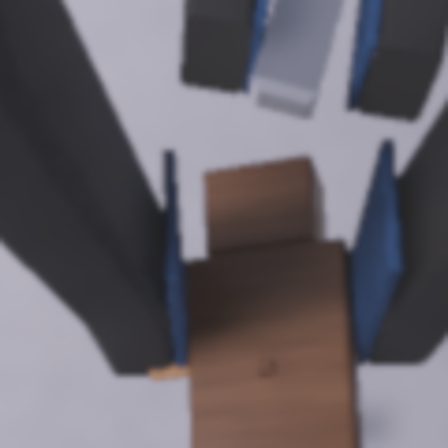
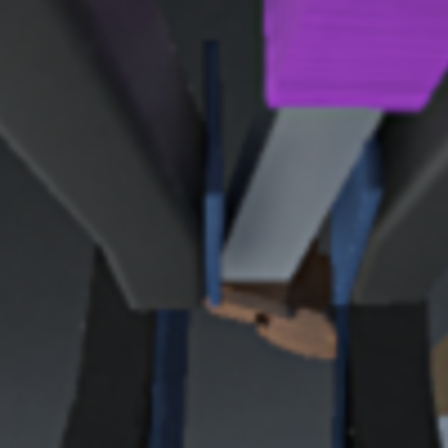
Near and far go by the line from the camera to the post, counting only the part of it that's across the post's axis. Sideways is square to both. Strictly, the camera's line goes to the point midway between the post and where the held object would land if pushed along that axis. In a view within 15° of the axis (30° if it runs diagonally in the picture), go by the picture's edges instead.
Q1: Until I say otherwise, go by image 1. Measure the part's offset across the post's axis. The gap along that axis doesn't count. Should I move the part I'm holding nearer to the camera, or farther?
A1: I should move it nearer.
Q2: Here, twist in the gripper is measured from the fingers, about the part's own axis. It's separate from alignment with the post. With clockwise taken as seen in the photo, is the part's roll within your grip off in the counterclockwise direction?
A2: Yes
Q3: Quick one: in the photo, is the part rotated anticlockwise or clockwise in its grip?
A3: It's rotated anticlockwise in its grip.
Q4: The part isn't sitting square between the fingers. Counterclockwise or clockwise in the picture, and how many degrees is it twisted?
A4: Counterclockwise, 14°
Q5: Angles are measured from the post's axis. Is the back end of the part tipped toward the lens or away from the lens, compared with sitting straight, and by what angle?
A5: Away from the lens, 5°
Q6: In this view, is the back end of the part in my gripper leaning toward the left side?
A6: No
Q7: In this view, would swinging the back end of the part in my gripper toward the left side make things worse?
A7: No
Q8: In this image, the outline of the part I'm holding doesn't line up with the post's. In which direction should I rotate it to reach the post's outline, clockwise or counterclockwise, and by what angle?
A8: Clockwise, 19°.
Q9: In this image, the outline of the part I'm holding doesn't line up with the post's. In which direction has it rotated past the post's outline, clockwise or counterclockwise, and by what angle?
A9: Counterclockwise, 19°.
